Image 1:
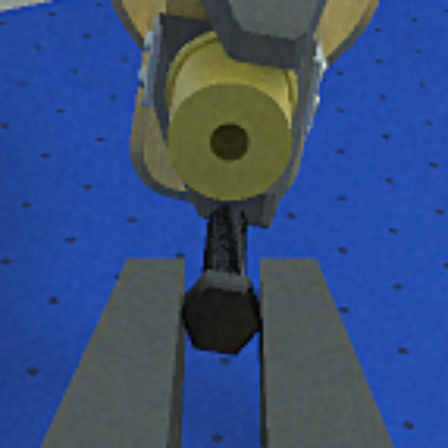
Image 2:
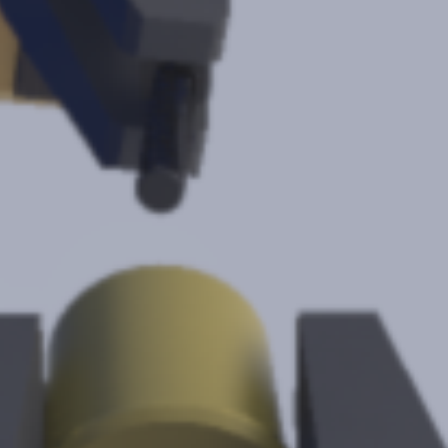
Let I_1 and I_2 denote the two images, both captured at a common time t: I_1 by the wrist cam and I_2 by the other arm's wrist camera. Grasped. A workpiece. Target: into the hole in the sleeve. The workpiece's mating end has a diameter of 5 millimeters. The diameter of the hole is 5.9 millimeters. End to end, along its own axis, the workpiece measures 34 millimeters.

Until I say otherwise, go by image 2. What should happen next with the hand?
Swing the workpiece's tail end 5° left, pivoting on its tip. Move the workpiece 1 mm left. Then guide it straight in.
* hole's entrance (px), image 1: (229,142)
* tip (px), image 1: (227,221)
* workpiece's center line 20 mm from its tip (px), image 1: (223,274)
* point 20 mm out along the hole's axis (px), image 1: (227,193)
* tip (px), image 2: (159,192)
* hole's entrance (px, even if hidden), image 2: (158,363)
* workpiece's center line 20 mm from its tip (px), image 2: (170,113)
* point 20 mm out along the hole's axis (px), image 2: (151,251)
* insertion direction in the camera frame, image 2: [0.02, 0.49, -0.87]
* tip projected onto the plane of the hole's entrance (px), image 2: (172,364)
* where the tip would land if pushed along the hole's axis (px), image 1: (230,134)
